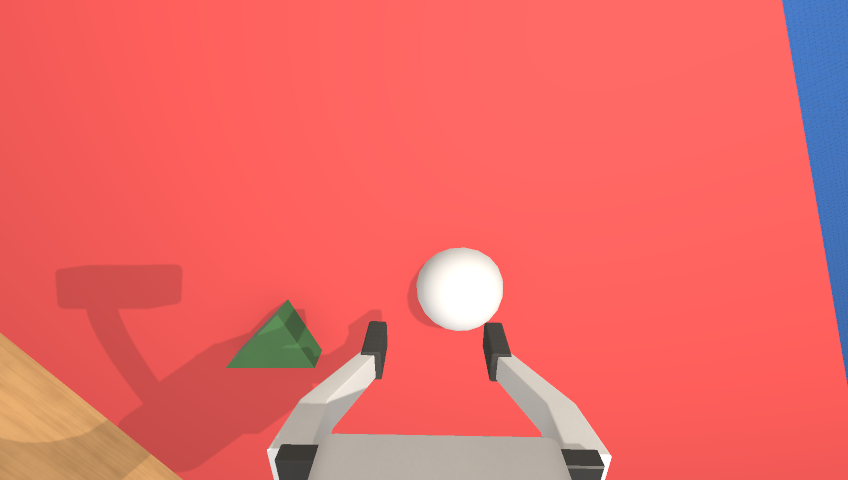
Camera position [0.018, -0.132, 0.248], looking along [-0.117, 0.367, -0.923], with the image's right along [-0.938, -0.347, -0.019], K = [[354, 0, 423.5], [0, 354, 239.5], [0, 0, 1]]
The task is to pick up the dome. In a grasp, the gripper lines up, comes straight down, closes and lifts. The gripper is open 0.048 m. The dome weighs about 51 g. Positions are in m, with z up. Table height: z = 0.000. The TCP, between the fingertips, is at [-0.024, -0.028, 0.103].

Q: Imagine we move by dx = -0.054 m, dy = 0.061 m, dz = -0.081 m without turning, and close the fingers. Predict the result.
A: The fingers miss it, and close on air.

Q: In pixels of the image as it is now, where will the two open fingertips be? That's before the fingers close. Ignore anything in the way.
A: [440, 348] and [500, 349]

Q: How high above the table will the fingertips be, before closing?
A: 0.022 m

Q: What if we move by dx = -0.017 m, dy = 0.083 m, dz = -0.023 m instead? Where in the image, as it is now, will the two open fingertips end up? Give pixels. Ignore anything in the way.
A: [377, 416] and [451, 417]

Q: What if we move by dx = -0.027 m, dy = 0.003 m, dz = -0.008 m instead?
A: [435, 344] and [526, 345]

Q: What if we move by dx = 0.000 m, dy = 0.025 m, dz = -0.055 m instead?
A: [385, 310] and [456, 311]

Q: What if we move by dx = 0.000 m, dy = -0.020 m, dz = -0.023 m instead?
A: [403, 277] and [492, 278]
